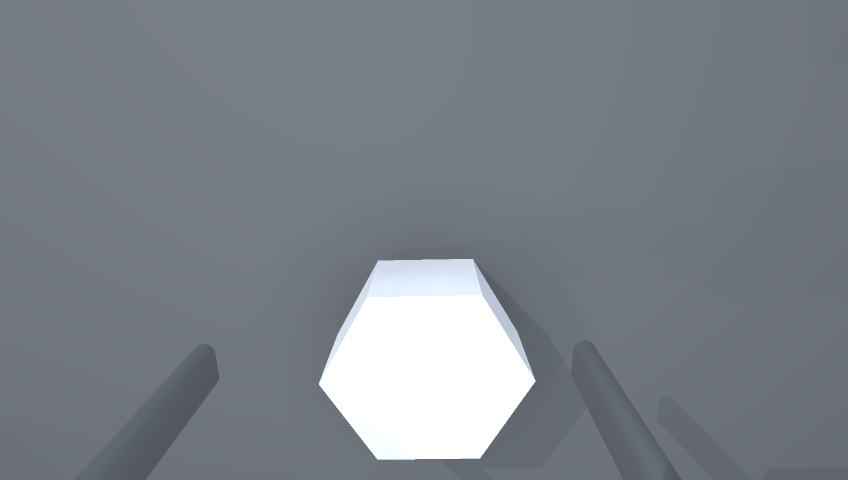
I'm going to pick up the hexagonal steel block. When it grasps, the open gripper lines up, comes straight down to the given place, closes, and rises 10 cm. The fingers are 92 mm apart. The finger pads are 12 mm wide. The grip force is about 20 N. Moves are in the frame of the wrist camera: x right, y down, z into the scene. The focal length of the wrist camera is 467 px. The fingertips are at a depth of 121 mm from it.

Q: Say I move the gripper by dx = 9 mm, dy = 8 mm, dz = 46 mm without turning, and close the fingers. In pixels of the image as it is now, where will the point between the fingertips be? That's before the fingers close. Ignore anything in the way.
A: (425, 349)

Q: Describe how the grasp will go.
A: It's held firmly, and lifts cleanly.

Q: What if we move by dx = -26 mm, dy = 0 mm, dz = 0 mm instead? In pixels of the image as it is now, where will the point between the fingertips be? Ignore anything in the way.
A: (293, 362)

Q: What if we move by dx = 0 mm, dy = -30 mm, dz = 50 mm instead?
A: (402, 243)

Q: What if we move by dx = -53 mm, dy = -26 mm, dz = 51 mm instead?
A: (257, 256)
